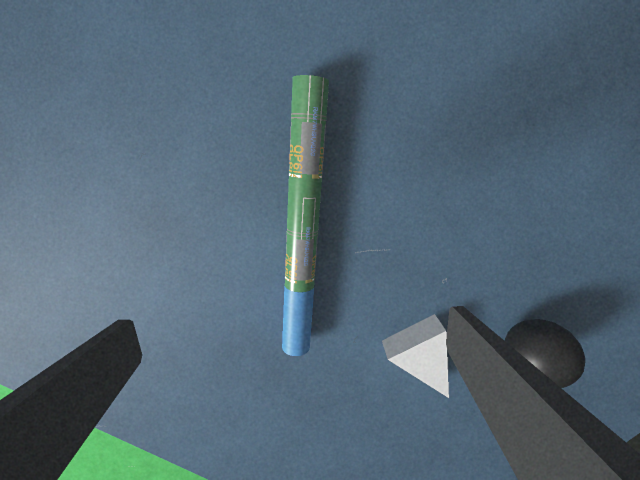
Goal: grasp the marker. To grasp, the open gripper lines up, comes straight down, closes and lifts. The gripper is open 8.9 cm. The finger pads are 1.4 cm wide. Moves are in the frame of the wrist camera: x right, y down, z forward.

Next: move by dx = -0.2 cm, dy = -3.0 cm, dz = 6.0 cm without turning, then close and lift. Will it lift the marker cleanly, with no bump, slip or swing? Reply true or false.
false

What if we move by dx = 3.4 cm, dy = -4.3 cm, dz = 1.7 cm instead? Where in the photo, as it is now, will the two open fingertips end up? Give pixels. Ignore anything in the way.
(266, 198) and (524, 186)

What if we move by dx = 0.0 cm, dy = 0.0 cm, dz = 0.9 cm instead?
(155, 328) and (434, 317)

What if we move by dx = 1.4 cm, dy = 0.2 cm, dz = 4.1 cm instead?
(230, 310) and (440, 301)

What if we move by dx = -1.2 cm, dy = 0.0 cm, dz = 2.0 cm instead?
(139, 319) and (390, 309)

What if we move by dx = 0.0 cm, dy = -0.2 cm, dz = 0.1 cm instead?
(140, 328) and (445, 316)

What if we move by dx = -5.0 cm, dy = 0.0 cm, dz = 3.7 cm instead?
(73, 309) and (287, 300)
